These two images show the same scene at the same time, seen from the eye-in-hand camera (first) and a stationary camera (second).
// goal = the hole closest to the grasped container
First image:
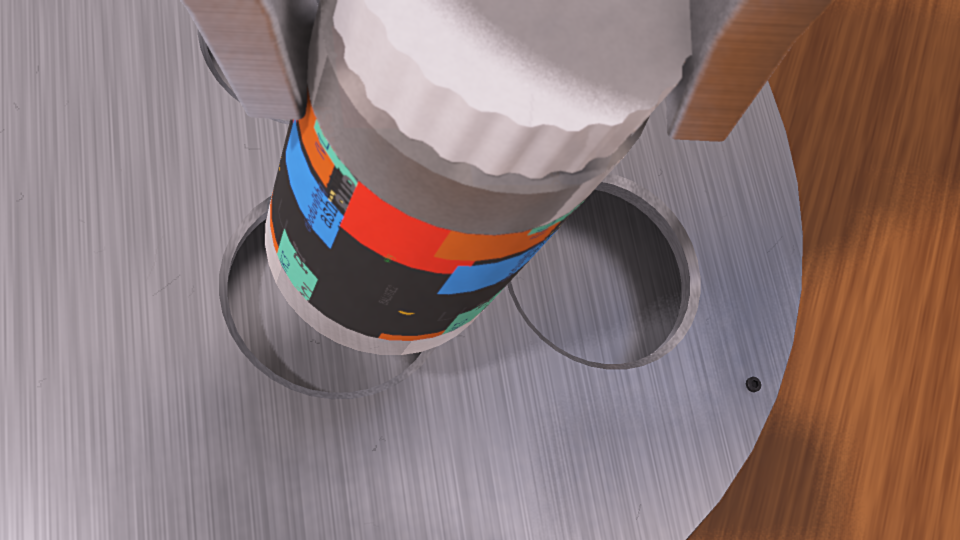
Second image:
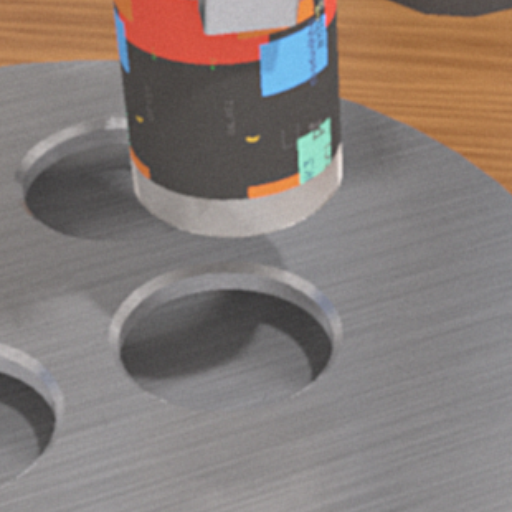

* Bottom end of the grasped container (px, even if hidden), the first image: [383, 245]
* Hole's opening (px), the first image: [338, 285]
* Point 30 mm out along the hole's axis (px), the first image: [357, 239]
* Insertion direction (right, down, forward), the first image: [-0.27, 0.34, 0.90]
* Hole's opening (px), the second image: [225, 333]
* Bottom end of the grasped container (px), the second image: [238, 181]
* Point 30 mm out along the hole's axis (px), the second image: [222, 231]
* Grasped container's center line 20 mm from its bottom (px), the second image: [232, 105]
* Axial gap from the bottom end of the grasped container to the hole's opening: 40.5 mm
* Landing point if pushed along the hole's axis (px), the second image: [241, 319]
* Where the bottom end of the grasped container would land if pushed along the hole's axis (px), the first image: [353, 306]
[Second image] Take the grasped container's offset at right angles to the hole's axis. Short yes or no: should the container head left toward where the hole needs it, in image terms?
Yes
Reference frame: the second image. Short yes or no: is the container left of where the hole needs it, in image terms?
No
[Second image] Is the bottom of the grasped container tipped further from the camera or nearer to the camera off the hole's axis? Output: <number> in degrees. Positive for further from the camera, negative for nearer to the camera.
-1
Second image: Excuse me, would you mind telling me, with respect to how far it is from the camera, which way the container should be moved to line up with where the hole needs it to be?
Nearer the camera
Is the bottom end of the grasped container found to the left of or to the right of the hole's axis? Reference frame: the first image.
Right
